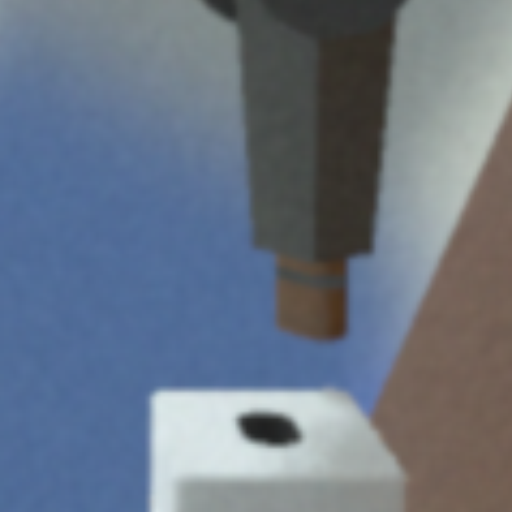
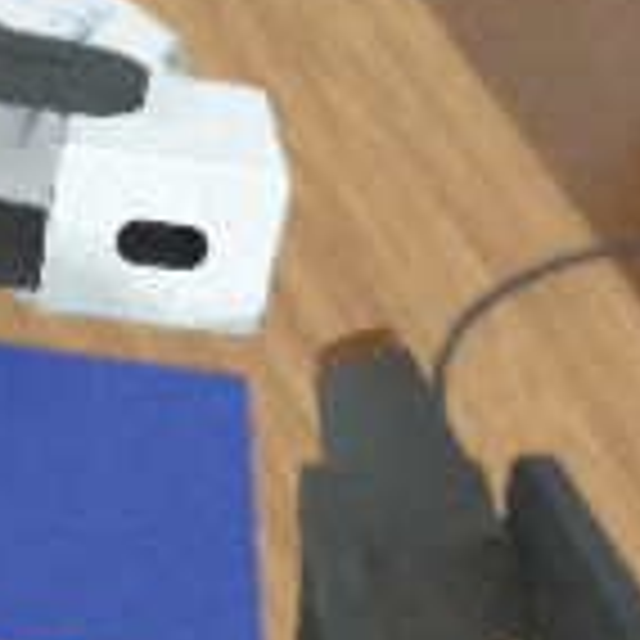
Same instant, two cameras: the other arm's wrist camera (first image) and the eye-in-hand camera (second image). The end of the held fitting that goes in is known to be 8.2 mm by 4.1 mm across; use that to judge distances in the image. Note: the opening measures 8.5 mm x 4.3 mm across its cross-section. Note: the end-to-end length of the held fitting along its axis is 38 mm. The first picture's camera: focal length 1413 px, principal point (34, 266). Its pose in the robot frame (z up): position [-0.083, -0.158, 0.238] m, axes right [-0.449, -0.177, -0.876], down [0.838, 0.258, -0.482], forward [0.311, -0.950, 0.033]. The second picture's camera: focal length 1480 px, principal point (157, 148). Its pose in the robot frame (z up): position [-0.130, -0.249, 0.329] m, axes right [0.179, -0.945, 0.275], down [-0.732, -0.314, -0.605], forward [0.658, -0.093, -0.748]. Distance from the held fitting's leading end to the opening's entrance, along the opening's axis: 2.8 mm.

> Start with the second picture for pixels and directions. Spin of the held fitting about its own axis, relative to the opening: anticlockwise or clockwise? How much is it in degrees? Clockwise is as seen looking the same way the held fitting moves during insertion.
anticlockwise, 29°
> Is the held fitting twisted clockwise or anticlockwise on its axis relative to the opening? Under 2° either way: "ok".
anticlockwise
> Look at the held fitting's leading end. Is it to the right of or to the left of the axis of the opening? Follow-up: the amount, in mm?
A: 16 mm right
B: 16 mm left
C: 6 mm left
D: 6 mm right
A
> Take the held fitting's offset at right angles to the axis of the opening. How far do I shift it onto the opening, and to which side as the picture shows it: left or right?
16 mm to the left
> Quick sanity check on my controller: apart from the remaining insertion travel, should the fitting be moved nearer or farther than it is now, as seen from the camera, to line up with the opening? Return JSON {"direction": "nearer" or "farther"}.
{"direction": "nearer"}
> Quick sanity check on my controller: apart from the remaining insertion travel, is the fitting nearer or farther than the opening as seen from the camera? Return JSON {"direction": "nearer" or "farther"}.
{"direction": "farther"}
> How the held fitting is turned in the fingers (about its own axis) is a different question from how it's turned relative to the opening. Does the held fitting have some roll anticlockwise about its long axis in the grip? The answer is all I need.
yes
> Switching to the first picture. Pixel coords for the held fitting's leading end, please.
(310, 331)
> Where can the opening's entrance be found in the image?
(268, 428)
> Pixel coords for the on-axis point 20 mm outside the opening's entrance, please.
(275, 182)
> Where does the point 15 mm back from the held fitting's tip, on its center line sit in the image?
(313, 173)
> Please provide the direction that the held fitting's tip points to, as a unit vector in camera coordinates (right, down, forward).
[0.03, 0.98, 0.21]
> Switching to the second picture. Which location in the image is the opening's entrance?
(162, 245)
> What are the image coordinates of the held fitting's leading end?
(358, 351)
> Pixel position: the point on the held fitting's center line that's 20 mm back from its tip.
(395, 469)
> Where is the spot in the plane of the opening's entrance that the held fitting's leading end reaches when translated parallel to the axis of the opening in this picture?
(354, 336)
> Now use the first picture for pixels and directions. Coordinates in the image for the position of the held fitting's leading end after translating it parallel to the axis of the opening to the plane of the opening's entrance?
(309, 360)
